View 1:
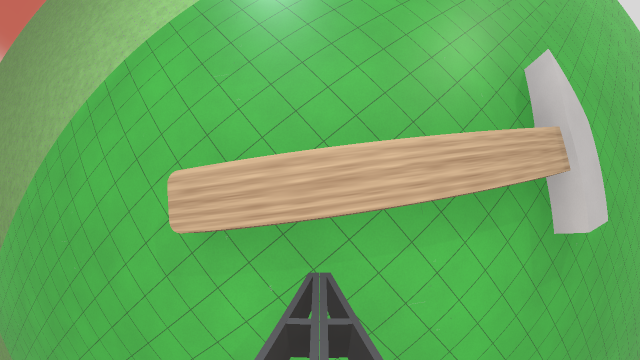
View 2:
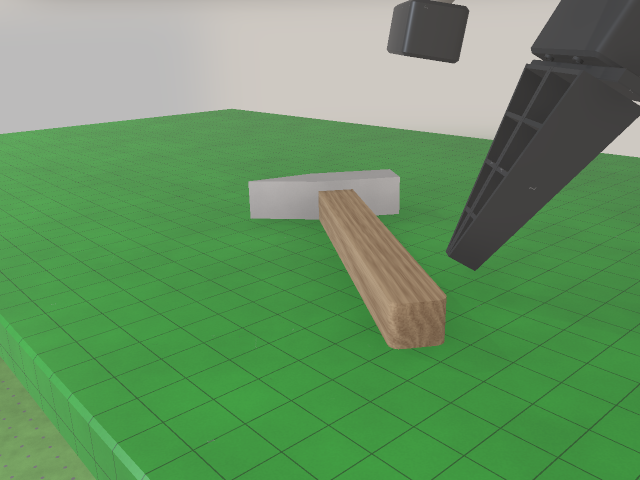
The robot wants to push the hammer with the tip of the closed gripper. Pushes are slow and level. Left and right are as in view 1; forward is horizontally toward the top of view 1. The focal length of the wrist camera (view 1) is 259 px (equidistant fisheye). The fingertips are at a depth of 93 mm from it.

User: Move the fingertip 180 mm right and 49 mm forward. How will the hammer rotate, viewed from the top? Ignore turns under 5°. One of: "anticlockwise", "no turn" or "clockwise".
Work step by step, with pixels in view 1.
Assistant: The push goes from [319, 288] to [593, 169].
In view 1, it goes mostly right.
The center of mass is at [559, 156].
The push's line passes below the center of mass.
Pushing right, below the center of mass, turns it counterclockwise.
Answer: anticlockwise
